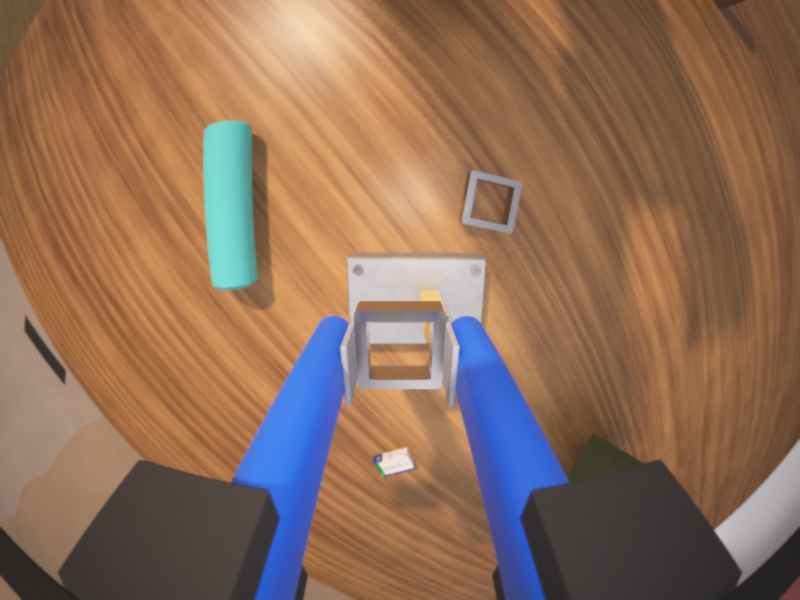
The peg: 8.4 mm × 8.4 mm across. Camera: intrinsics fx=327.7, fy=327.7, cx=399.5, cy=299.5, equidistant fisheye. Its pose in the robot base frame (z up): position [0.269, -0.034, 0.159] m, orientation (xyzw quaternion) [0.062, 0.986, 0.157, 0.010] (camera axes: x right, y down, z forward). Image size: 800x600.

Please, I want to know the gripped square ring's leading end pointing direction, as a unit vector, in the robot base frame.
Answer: [0.00, 0.00, -1.00]
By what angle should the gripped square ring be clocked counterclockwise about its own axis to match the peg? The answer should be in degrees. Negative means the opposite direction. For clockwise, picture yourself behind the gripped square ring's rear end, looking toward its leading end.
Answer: 0
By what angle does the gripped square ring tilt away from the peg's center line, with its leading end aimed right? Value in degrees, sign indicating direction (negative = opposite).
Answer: 0
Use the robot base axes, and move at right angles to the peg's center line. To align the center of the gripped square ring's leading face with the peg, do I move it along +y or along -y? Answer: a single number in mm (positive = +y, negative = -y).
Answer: 5.0
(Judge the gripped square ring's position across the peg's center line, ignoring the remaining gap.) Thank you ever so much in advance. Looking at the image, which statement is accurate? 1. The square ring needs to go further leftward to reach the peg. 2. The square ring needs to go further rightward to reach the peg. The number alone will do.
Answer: 2
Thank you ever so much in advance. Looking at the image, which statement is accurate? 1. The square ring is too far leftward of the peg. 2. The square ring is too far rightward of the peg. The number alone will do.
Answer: 1
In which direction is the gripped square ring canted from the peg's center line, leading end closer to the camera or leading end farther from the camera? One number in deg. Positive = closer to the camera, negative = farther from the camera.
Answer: 0
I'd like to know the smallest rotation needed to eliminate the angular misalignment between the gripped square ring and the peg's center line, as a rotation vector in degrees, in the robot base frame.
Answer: [0, 0, 0]
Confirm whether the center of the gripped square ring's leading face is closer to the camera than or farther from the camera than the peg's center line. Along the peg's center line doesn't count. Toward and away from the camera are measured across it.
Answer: closer
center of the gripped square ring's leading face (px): (400, 339)
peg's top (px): (438, 333)
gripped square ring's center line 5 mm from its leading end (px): (399, 346)
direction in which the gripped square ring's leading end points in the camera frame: [0.00, -0.31, 0.95]
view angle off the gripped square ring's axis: 25°
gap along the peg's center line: 11.6 mm
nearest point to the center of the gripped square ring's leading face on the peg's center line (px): (442, 348)
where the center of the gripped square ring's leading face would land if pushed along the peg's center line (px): (400, 325)
